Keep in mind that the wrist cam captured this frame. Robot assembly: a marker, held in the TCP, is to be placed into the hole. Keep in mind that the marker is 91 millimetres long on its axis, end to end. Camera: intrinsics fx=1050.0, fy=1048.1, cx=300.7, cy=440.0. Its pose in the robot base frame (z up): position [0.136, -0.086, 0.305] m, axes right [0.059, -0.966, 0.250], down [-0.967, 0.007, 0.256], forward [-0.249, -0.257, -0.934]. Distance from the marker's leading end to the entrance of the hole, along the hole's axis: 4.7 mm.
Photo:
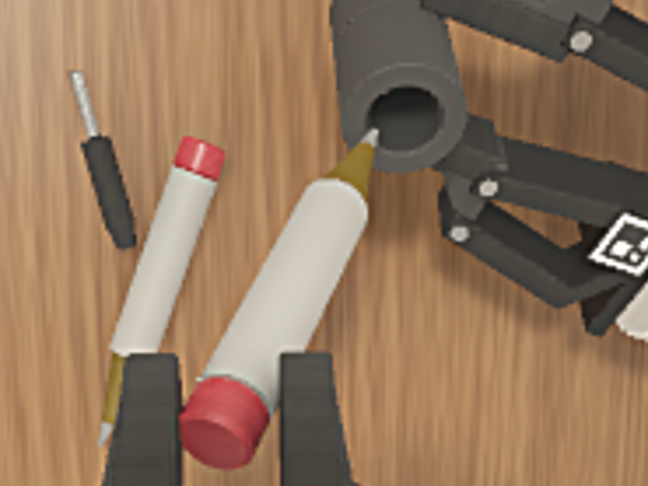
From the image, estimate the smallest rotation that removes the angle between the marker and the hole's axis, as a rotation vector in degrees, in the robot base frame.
[17, 3, 12]
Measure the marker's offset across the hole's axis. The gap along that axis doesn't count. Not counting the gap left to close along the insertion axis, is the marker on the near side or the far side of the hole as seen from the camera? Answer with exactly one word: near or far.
near
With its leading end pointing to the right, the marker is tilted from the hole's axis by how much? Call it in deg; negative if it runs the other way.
20
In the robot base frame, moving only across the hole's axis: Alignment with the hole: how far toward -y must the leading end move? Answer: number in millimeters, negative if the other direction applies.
6.7
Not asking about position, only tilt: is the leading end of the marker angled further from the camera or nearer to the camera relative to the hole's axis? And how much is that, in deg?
6 degrees further
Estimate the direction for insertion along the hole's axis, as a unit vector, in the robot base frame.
[0.59, -0.13, -0.80]
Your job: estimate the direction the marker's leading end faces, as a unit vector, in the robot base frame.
[0.55, -0.47, -0.68]
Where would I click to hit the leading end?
(374,131)
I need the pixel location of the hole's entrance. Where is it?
(404,121)
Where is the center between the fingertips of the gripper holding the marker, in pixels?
(230,388)
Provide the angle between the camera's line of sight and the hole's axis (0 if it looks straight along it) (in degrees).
34
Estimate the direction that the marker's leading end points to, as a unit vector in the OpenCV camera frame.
[0.32, -0.71, 0.62]
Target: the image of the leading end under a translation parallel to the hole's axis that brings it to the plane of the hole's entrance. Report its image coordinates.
(373,118)
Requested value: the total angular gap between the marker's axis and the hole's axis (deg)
21
